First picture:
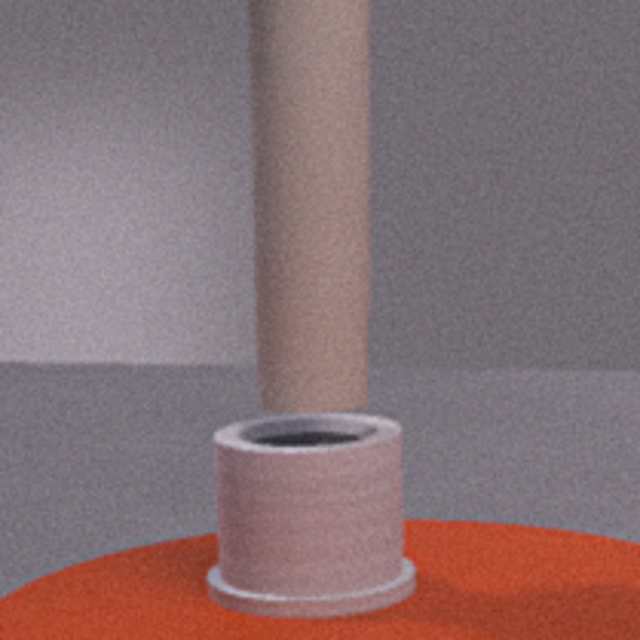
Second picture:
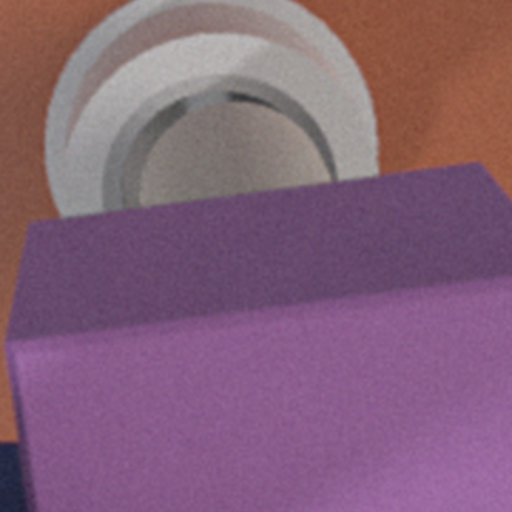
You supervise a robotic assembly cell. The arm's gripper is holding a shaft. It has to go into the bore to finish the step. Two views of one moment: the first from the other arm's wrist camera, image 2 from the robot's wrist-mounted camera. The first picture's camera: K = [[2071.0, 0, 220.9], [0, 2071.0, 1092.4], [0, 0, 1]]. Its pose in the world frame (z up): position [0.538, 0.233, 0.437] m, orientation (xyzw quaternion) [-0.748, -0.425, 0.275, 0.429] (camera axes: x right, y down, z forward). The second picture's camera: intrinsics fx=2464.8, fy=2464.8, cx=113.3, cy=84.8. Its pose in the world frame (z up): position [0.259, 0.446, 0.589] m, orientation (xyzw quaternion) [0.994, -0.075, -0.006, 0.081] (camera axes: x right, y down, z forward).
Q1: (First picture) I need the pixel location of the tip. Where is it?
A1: [312, 402]
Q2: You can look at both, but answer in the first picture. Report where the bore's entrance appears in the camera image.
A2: [307, 432]
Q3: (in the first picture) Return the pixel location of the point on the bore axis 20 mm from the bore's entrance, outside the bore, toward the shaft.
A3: [303, 291]
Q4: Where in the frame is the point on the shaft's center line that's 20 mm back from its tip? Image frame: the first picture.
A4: [311, 259]
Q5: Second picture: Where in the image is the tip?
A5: [234, 195]
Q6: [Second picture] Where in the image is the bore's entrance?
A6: [220, 191]
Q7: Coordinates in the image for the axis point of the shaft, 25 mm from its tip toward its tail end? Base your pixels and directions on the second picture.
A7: [247, 255]
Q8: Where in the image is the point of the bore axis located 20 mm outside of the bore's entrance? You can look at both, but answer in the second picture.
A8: [230, 241]
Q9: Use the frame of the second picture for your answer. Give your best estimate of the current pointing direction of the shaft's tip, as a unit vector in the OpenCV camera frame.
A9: [0.01, -0.14, 0.99]
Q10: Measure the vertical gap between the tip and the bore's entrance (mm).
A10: 4
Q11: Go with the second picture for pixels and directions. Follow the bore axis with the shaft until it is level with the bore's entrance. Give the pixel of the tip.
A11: [232, 184]
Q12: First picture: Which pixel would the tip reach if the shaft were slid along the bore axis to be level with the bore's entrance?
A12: [313, 432]
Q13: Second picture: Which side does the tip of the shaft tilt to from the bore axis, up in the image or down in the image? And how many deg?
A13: 1° down
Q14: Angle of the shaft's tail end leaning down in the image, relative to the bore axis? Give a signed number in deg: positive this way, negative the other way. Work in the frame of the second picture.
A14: -1
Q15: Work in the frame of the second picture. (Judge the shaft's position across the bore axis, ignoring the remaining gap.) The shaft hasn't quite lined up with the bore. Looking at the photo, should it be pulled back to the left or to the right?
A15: It should be pulled back to the left.
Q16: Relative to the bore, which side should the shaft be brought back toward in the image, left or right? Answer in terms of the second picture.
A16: Left
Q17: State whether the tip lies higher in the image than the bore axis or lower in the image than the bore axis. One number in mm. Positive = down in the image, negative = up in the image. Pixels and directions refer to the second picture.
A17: -1
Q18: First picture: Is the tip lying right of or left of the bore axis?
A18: Right
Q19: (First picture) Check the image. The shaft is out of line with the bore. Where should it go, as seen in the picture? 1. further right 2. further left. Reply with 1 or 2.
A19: 2
